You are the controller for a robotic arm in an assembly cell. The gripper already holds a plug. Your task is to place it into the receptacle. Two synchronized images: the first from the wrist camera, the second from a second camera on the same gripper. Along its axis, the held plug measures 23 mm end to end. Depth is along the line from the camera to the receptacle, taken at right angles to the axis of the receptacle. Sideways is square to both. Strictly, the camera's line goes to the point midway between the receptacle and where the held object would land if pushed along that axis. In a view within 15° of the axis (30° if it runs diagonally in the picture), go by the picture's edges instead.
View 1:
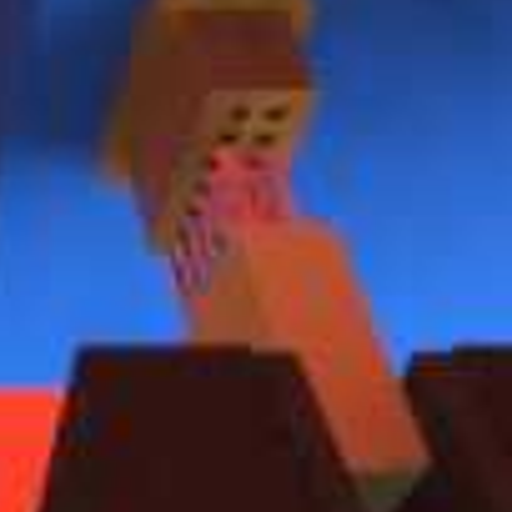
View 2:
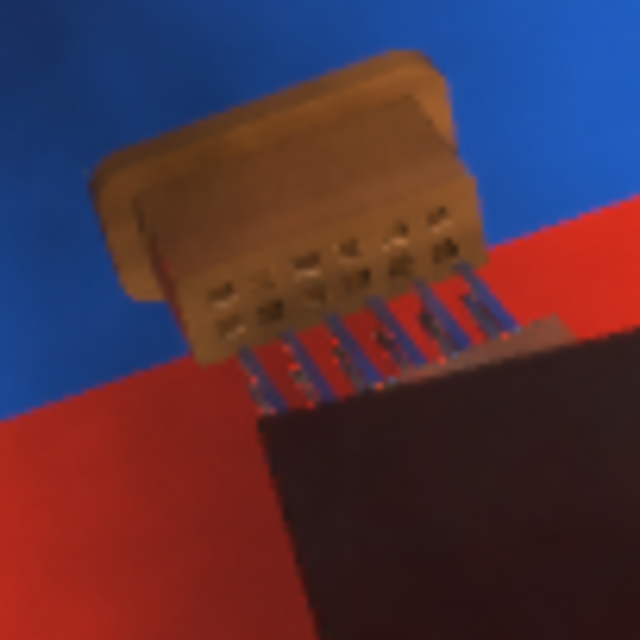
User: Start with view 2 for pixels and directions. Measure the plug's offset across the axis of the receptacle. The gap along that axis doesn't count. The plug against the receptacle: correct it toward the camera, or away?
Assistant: toward the camera
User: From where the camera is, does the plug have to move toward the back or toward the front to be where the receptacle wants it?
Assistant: front
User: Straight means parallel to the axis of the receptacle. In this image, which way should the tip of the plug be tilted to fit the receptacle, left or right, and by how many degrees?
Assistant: Right, 3 degrees
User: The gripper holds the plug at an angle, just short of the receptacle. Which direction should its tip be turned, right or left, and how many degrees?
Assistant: Right, 3 degrees
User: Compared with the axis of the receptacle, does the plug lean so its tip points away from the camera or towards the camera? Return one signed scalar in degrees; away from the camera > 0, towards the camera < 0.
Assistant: 1
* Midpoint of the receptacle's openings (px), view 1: [230, 178]
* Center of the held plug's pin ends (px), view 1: [215, 207]
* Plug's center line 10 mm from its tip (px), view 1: [259, 335]
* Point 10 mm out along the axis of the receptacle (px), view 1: [271, 296]
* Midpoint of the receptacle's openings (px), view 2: [332, 273]
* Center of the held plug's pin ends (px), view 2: [355, 326]
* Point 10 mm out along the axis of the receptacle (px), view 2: [408, 397]
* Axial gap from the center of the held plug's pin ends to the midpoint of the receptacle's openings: 2.7 mm
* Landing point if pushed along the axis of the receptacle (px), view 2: [336, 294]
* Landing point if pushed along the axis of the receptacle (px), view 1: [206, 177]
